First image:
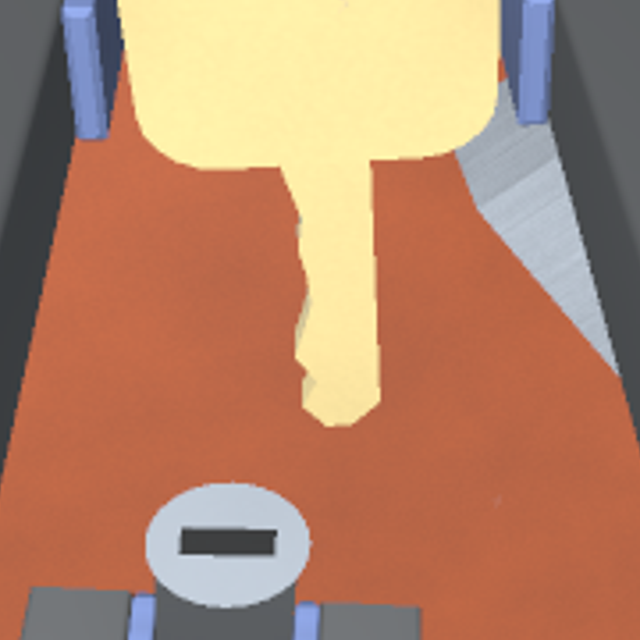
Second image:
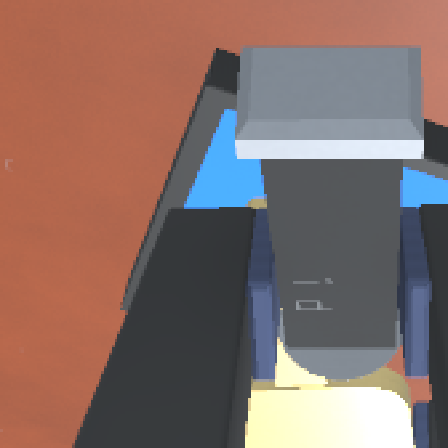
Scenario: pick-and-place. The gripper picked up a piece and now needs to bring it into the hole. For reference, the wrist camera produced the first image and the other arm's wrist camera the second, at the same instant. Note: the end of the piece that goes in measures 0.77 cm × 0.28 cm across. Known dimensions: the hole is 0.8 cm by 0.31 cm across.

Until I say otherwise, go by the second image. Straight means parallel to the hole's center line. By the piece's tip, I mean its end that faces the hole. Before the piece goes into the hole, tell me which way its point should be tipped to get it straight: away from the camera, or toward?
Toward
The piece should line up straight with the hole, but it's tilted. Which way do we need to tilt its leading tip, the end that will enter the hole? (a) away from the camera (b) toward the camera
b
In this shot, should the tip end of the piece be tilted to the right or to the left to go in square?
It should be tilted to the right.
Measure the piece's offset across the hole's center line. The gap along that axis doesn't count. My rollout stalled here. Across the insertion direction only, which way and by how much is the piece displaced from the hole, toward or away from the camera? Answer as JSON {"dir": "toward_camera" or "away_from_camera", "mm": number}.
{"dir": "away_from_camera", "mm": 17}
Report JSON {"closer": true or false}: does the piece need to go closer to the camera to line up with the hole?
{"closer": true}
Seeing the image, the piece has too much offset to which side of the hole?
The left
